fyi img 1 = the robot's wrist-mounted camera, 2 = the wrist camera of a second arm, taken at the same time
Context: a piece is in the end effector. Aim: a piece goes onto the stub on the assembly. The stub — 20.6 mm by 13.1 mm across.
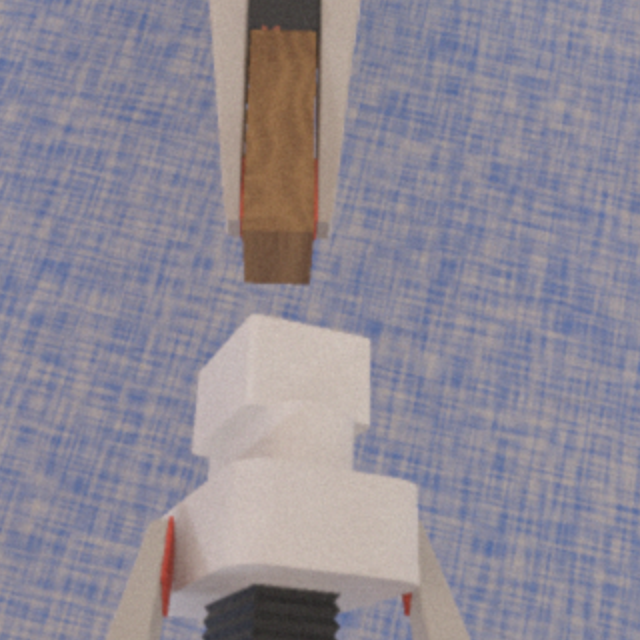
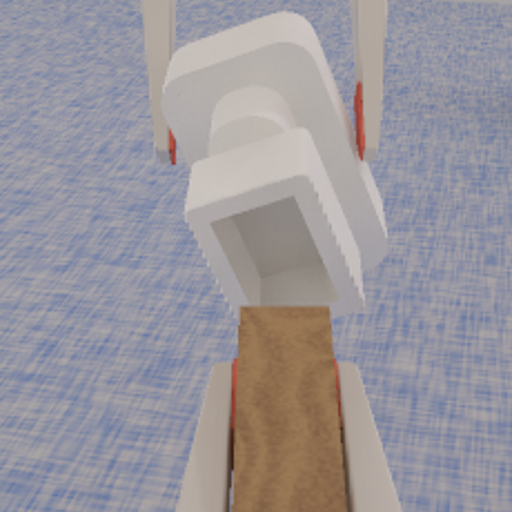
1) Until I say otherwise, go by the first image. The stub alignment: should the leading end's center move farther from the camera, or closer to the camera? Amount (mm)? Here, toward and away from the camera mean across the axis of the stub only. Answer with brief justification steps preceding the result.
The first image: leading end at (280, 357), stub at (277, 258)
The second image: leading end at (275, 262), stub at (284, 360)
Let g be the gap along the axis, d the offset away from the first image's camera, and s the offset to the right in the first image
s ≈ 1.1 mm
In the first image it looks 17.4 mm out along the axis: 0.87 g + 0.49 d = 17.4
In the second image it looks 16.2 mm out along the axis: 0.65 g - 0.76 d + 0.02 s = 16.2
Solving: g = 21.6 mm, d = -2.8 mm
=> farther, 2.8 mm
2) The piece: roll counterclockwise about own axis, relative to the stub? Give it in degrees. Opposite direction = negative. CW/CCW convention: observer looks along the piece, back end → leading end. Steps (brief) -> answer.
Across its leading end, its midline runs from (222, 345) to (337, 368)
Matched to the stub, that would run from (219, 354) to (342, 359)
So it's rolled about 21° clockwise
=> -21
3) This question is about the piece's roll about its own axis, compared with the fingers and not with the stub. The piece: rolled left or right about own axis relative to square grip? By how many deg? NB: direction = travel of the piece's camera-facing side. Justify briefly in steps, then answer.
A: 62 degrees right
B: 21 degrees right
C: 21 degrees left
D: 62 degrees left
Across its leading end, its midline runs from (222, 345) to (337, 368)
Square in the fingers, that would run from (219, 354) to (342, 359)
So it's rolled about 21° right
=> B
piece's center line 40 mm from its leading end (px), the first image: (269, 586)
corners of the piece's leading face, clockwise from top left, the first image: (251, 311), (373, 338), (305, 394), (196, 374)
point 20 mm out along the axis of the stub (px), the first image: (275, 355)
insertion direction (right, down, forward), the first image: [0.01, -0.90, 0.43]
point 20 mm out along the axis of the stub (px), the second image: (282, 281)
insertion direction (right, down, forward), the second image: [0.00, 0.47, -0.88]
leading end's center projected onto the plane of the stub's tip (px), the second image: (277, 346)
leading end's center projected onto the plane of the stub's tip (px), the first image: (283, 251)
